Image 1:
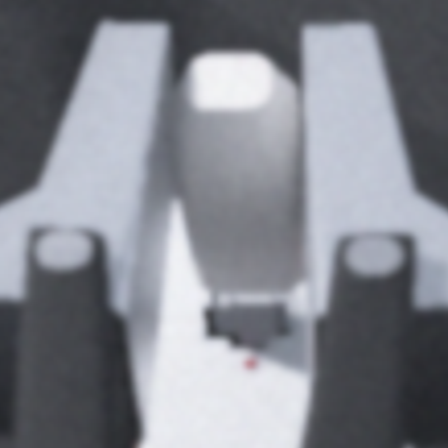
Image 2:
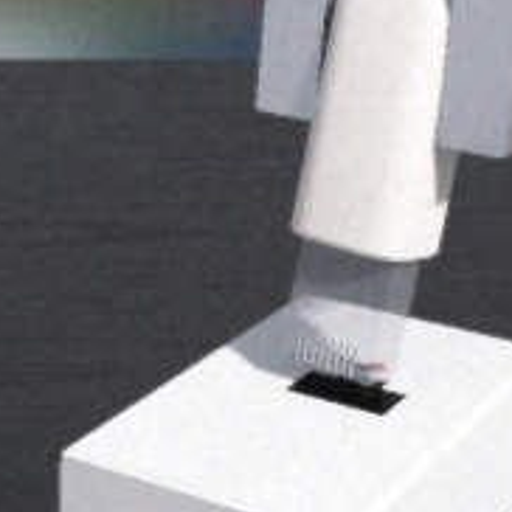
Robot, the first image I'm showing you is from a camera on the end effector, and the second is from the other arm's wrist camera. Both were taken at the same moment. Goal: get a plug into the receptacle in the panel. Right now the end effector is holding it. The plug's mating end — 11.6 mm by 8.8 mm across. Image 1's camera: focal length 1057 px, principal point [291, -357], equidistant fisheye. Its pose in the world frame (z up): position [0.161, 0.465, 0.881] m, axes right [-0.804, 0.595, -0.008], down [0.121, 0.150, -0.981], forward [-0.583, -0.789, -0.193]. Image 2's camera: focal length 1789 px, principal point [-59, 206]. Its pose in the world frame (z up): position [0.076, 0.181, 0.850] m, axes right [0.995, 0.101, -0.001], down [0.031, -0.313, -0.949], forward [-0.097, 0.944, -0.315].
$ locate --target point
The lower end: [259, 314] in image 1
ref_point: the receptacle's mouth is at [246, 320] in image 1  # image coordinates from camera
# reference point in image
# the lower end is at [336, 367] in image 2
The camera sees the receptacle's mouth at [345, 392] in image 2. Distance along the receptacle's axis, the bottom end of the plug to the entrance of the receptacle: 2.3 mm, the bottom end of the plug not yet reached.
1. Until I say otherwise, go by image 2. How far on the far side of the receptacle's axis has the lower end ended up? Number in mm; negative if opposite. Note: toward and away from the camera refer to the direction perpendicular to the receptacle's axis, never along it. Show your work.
Image 2: lower end at [336, 367], receptacle at [345, 392]
Image 1: lower end at [259, 314], receptacle at [246, 320]
Let g be the gap along the axis, d the offset away from image 2's camera, and s the offset to the right in image 2
s ≈ -1.3 mm
In image 2 it looks 2.8 mm out along the axis: 0.92 g + 0.4 d = 2.8
In image 1 it looks 0.8 mm out along the axis: 0.68 g - 0.67 d - 0.31 s = 0.8
Solving: g = 2.3 mm, d = 1.7 mm
Answer: 1.7
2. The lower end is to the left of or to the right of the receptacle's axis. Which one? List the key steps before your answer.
Lower end at [336, 367], receptacle at [345, 392]
Gap along the axis ≈ 2.3 mm
Pushed straight in, it lands at [335, 385]
Its miss has a component of 11.4 px to the left
Scale that way ≈ 8.84 px/mm
Offset = 11.4 / 8.84 = 1.3 mm
Answer: left
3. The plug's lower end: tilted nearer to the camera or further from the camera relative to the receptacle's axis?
nearer
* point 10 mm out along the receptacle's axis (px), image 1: [243, 273]
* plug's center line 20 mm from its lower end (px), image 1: [248, 233]
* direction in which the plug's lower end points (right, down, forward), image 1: [0.05, 0.93, 0.37]
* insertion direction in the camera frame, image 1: [0.01, 0.98, 0.19]
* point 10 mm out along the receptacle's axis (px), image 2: [352, 312]
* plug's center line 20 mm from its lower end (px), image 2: [371, 201]
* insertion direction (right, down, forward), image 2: [0.00, 0.95, 0.31]
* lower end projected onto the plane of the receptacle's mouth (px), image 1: [259, 325]
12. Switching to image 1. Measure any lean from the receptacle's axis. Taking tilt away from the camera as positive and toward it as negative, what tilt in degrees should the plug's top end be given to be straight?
+11°
